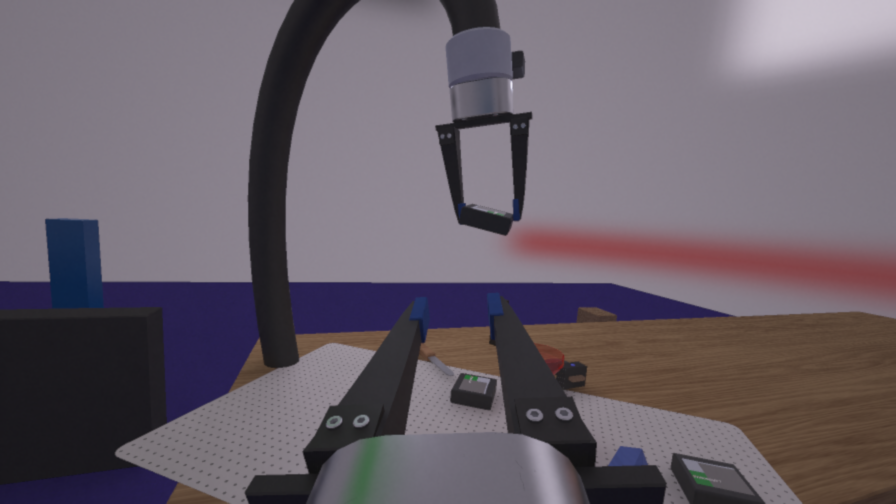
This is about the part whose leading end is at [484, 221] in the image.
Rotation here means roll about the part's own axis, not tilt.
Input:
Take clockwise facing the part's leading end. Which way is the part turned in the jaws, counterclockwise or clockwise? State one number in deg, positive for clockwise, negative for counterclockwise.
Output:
+18.4
